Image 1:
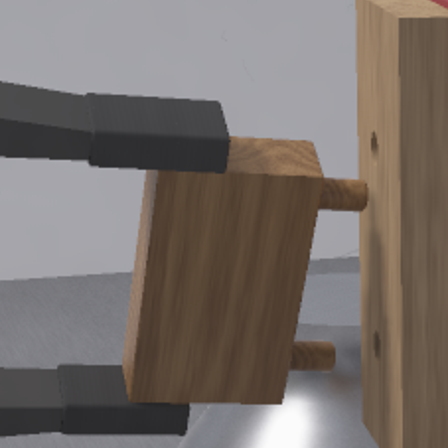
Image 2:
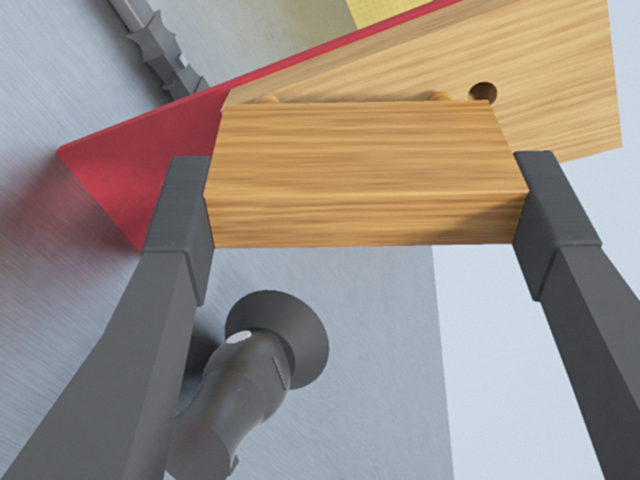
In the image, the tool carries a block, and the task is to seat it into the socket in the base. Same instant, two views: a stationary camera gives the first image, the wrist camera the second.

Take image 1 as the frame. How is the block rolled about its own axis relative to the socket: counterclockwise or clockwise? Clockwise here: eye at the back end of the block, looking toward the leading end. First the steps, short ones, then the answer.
Across its leading end, its midline runs from (330, 368) to (367, 182)
Matched to the socket, that would run from (339, 387) to (357, 165)
So it's rolled about 23° clockwise
=> clockwise
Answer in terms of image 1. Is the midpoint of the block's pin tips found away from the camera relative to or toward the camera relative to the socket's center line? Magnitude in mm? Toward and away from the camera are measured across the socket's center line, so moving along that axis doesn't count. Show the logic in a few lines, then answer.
Image 1: leading end at (348, 278), socket at (375, 249)
Image 2: leading end at (353, 103), socket at (400, 121)
Let g be the gap along the axis, d the offset away from image 1's camera, and s the offset downward in image 1
s ≈ 6.6 mm
In image 1 it looks 6.9 mm out along the axis: 0.98 g + 0.18 d = 6.9
In image 2 it looks -5.1 mm out along the axis: 0.5 g - 0.74 d + 0.45 s = -5.1
Solving: g = 4.5 mm, d = 13.9 mm
=> away, 13.9 mm
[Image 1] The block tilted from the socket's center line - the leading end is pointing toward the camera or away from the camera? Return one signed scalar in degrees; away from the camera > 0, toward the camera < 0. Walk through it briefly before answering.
If it were straight, the block would be seen about 80° from end-on
It's seen about 76° from end-on
Its back end leans 80 - 76 = 4° toward the camera, so its leading end points away from the camera
=> 4
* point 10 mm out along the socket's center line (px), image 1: (333, 250)
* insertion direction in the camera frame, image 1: [0.96, -0.07, 0.26]
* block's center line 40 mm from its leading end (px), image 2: (361, 194)
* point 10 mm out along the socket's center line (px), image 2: (400, 139)
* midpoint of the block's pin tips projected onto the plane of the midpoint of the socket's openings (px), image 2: (354, 96)
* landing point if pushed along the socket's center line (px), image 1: (366, 277)
